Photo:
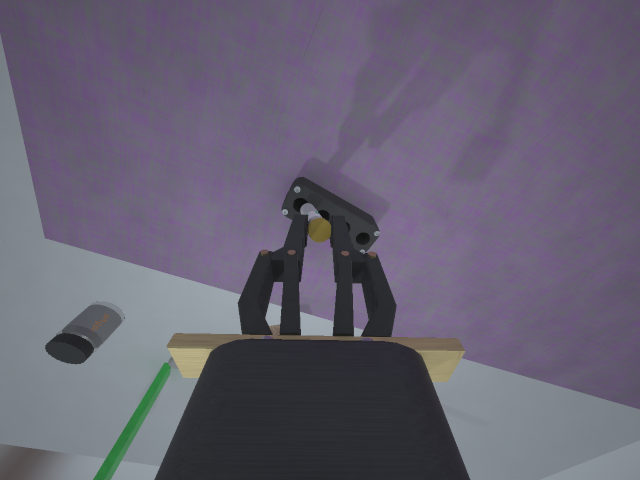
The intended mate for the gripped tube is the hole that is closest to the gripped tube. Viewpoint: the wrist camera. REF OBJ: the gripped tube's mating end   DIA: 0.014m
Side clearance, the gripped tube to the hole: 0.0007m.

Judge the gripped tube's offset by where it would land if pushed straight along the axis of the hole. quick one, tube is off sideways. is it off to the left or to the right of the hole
to the right

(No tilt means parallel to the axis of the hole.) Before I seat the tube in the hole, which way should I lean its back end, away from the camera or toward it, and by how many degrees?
Away from the camera, by 11 degrees.

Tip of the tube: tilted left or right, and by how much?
Left by 10°

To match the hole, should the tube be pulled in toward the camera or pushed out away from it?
Pulled in

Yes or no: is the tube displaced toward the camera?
No

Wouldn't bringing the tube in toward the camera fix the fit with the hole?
Yes
